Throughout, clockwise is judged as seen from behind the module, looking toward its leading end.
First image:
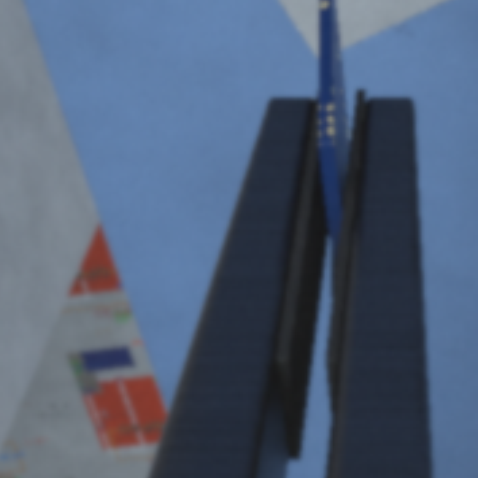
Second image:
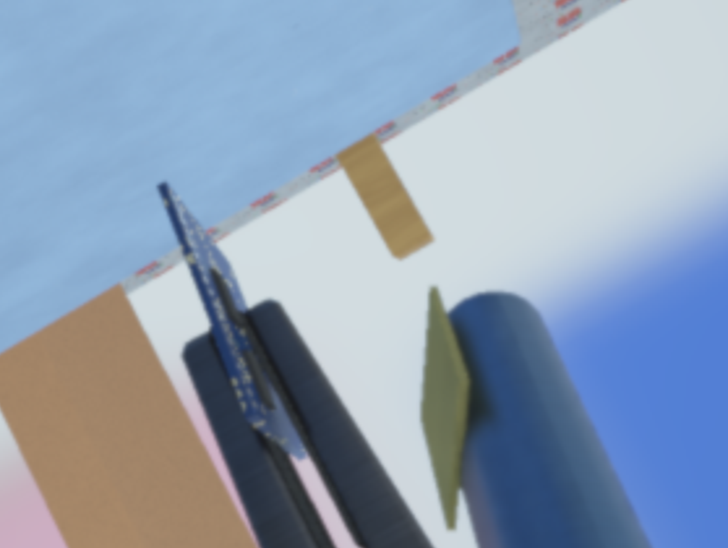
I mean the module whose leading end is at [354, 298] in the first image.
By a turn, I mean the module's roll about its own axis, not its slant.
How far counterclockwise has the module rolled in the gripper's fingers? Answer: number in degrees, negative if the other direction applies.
+6
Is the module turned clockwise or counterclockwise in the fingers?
Counterclockwise
